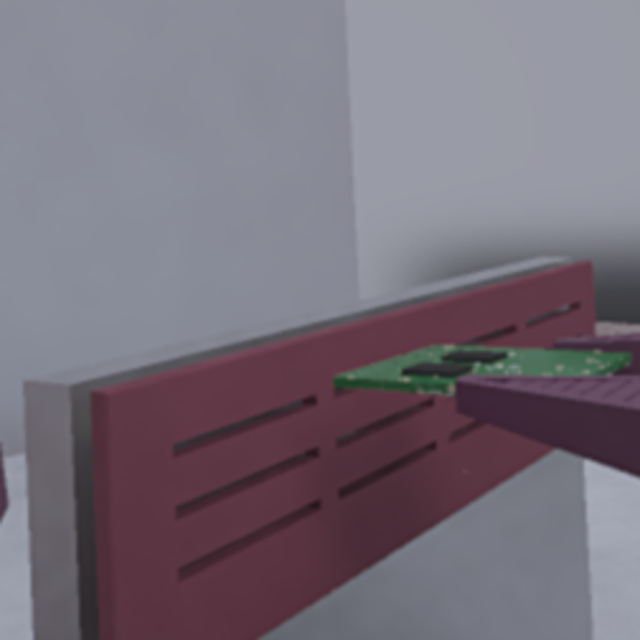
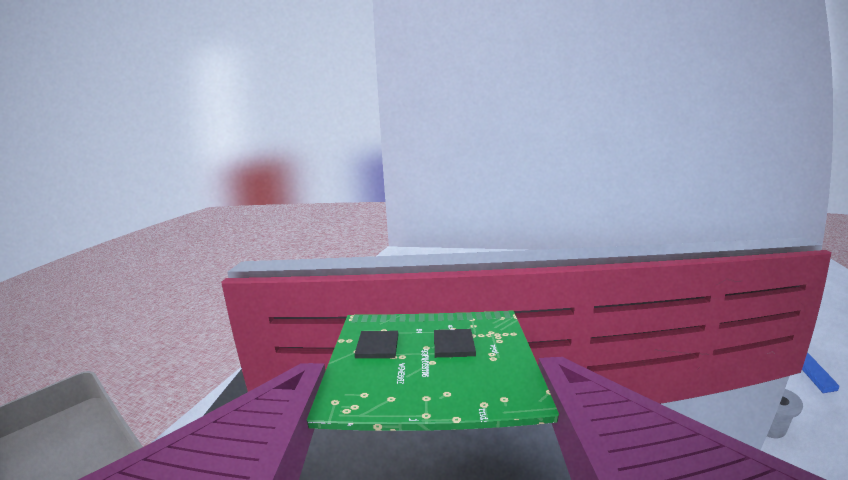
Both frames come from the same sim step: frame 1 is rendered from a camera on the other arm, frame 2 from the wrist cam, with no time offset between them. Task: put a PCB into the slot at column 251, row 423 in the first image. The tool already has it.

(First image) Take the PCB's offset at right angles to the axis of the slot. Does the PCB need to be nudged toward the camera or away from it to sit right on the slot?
Toward it

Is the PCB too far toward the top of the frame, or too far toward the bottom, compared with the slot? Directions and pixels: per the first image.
Too far toward the top

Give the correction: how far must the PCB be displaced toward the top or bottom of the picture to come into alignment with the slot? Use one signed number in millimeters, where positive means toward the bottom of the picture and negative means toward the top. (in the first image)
+11.2 mm

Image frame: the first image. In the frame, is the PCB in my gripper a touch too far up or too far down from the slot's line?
up

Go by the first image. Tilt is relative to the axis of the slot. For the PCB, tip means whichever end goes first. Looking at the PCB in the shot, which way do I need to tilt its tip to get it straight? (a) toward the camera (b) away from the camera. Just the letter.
b

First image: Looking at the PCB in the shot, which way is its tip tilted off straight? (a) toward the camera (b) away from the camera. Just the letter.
a
